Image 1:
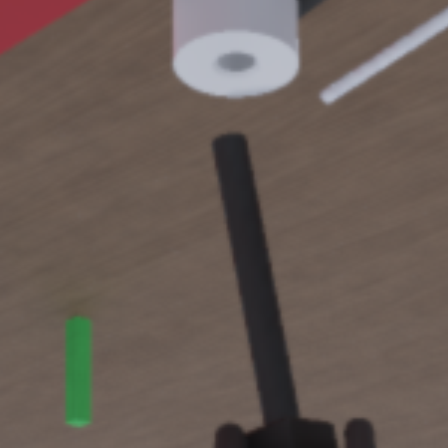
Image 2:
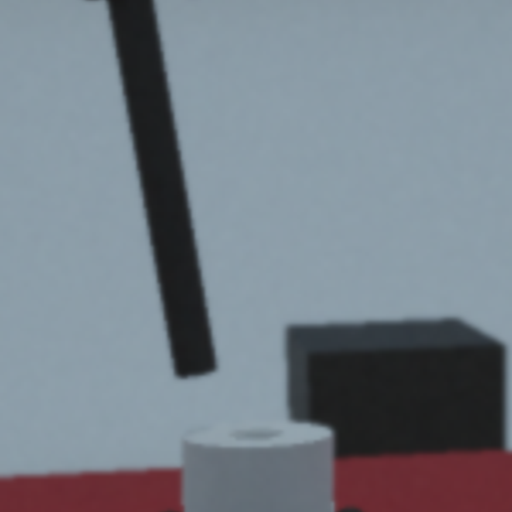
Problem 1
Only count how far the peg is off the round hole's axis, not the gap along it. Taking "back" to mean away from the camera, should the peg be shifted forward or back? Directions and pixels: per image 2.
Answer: forward

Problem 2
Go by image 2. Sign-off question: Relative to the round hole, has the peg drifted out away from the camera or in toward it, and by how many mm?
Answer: Out away from the camera, 7 mm

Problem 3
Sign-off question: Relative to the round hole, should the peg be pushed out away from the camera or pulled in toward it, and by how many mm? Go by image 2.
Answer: In toward the camera, 7 mm

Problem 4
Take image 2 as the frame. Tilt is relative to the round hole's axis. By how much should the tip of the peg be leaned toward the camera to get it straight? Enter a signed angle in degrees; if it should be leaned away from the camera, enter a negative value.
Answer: 5°

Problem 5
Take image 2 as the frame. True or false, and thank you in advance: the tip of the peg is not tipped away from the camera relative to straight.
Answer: False

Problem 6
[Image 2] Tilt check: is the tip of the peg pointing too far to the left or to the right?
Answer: right

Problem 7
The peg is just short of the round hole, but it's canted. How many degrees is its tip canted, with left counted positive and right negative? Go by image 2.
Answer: -8°

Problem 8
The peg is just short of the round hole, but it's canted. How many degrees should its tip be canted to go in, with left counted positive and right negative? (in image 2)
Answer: +8°

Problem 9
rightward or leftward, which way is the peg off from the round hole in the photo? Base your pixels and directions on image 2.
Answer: leftward

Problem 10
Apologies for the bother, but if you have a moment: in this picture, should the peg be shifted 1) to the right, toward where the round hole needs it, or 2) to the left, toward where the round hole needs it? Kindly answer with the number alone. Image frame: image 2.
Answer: 1

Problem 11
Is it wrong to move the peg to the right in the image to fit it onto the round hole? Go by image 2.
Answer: No
